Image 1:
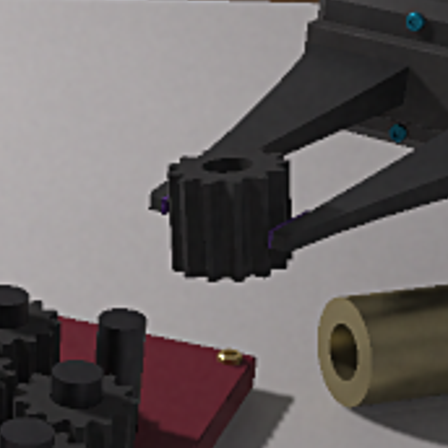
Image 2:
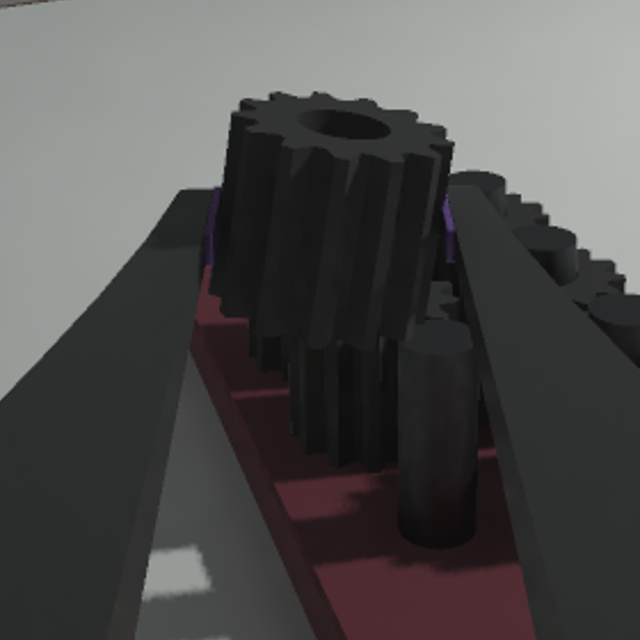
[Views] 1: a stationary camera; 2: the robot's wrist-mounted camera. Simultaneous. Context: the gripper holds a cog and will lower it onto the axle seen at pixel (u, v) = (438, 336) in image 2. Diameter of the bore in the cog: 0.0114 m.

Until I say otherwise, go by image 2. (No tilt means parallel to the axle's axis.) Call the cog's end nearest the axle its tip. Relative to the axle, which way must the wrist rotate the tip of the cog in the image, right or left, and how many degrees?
Right, 9 degrees

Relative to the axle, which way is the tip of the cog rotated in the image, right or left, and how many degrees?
Left, 9 degrees

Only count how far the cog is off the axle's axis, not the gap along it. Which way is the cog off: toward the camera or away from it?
Toward the camera, 18.2 mm.

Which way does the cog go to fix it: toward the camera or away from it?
Away from the camera, 18.2 mm.

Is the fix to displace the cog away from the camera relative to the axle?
Yes

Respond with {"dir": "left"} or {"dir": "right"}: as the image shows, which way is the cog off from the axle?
{"dir": "left"}
